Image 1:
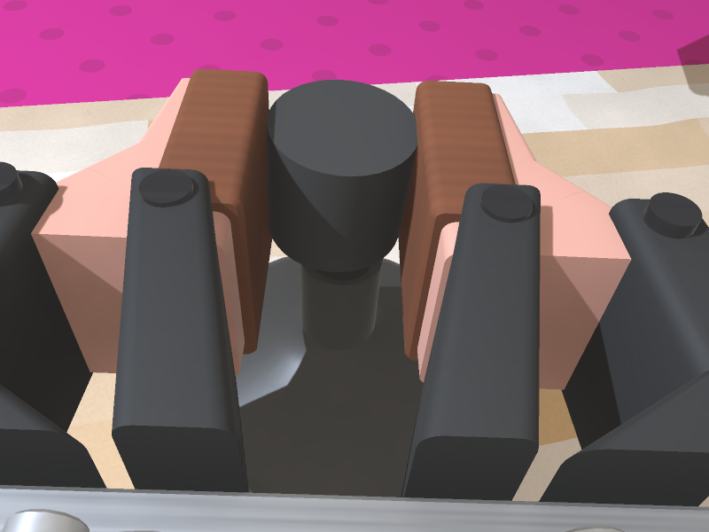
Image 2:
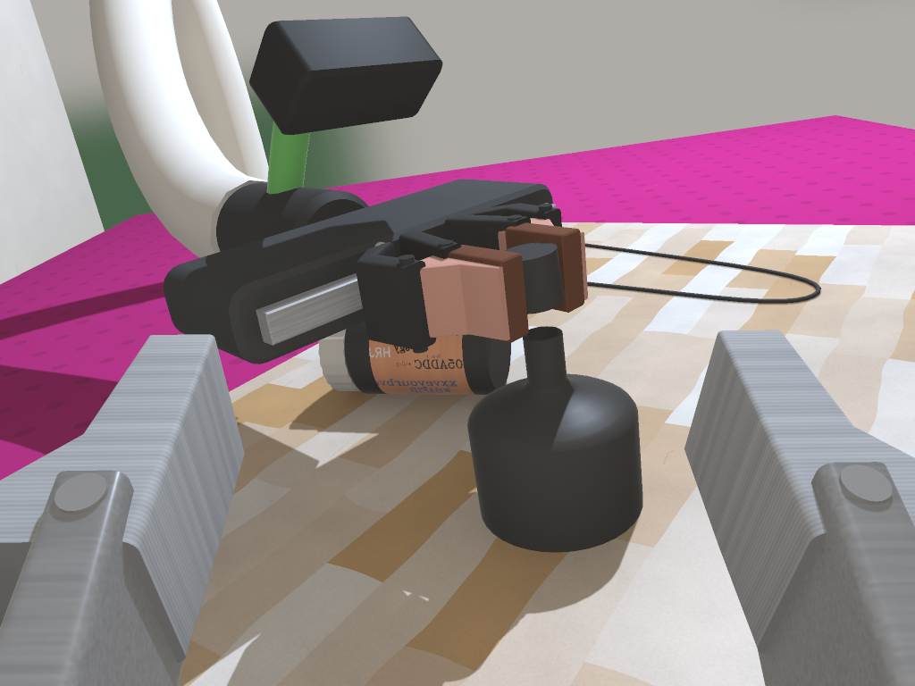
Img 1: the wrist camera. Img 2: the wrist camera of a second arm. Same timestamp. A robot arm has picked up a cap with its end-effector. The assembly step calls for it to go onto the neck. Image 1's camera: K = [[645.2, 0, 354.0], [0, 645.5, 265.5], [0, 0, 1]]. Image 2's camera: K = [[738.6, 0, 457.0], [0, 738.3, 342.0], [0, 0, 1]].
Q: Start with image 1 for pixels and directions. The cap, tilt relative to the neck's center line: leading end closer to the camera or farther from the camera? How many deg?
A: 2 degrees farther
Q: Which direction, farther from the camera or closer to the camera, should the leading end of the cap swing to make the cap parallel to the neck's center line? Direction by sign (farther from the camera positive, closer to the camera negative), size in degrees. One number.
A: -2
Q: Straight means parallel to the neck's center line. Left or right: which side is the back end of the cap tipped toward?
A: Right
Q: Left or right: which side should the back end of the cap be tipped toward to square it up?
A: Left
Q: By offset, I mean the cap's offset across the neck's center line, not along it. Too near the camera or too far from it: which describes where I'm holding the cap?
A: Too near the camera.
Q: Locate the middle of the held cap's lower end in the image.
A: x=334, y=222
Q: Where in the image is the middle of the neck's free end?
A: x=341, y=254
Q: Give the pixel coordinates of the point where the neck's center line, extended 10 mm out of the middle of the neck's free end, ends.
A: x=344, y=202
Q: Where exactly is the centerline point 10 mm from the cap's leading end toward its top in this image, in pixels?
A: x=339, y=164
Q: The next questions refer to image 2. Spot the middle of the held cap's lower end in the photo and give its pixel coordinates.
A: x=535, y=303
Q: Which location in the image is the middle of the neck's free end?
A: x=542, y=333
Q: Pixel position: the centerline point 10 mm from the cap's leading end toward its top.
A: x=530, y=271
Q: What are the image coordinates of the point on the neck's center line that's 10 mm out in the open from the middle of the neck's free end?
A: x=538, y=301
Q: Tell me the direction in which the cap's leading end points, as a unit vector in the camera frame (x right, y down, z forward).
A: [0.20, 0.91, 0.37]
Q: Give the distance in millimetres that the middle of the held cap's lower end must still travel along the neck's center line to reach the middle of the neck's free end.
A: 8.6 mm
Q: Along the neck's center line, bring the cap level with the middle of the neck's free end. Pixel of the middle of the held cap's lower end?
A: x=538, y=330
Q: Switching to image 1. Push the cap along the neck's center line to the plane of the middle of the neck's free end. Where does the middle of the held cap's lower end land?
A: x=332, y=267
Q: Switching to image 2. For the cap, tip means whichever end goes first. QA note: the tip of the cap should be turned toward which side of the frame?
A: Left
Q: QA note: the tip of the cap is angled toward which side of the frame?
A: Right
